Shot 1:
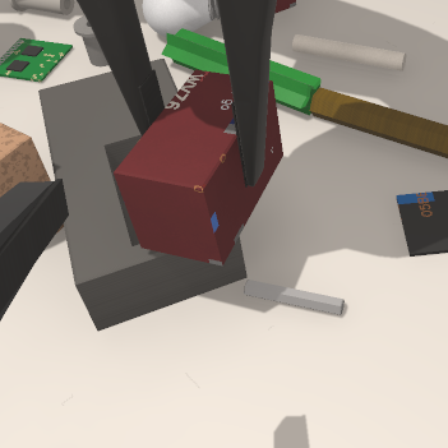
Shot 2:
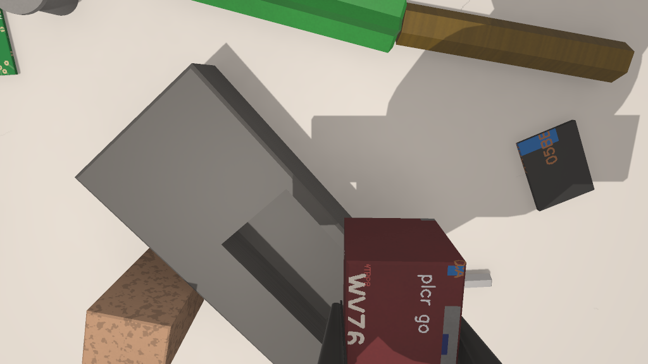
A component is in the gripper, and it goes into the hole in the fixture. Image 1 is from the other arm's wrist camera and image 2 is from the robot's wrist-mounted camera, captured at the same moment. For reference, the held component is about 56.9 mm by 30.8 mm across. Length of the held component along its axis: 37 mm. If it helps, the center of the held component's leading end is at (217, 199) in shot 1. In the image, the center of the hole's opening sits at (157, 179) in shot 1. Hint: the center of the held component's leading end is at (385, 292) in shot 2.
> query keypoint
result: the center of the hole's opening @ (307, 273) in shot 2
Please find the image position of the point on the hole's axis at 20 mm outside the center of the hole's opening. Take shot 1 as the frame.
(146, 141)

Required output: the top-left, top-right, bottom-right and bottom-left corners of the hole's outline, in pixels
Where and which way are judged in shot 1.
(103, 145), (179, 123), (218, 218), (131, 246)

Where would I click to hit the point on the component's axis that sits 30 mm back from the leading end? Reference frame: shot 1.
(202, 137)

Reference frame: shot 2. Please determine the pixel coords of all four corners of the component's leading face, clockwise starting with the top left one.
(346, 218), (431, 219), (422, 359), (344, 358)

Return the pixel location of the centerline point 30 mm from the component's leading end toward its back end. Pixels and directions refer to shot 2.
(397, 343)

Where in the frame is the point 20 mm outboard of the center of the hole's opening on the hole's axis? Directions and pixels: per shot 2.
(305, 302)

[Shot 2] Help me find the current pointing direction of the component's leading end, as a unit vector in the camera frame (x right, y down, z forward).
[0.03, -0.23, 0.97]

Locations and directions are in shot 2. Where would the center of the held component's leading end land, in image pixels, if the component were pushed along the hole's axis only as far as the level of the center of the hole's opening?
(384, 287)

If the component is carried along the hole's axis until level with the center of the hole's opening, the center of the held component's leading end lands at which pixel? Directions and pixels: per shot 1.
(218, 206)

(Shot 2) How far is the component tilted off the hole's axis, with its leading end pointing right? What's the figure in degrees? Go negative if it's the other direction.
2

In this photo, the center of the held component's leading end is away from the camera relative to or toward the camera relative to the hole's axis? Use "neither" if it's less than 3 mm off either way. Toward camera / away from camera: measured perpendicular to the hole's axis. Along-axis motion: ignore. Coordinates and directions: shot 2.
Away

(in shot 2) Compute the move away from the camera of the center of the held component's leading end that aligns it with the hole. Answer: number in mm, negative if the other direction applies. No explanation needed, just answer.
-9.4

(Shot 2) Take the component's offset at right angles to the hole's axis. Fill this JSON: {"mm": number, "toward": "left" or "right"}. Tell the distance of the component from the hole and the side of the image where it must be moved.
{"mm": 27.5, "toward": "left"}

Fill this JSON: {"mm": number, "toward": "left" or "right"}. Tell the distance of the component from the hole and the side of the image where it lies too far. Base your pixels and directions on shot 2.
{"mm": 27.5, "toward": "right"}

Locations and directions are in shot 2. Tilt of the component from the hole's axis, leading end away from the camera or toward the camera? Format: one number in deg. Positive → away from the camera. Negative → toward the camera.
2

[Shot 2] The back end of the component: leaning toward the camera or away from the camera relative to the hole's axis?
Toward

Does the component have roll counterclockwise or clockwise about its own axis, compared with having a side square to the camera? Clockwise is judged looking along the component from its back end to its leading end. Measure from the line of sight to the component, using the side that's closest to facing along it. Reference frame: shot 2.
Clockwise

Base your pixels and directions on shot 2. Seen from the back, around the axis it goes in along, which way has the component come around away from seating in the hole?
Clockwise

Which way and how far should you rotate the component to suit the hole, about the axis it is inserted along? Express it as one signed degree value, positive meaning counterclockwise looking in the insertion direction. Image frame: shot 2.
+41°

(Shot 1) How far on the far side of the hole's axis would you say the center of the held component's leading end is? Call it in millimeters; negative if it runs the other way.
-21.7

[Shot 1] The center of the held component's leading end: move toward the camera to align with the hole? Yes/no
No

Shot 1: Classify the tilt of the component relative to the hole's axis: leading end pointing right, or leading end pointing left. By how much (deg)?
Right, 1°
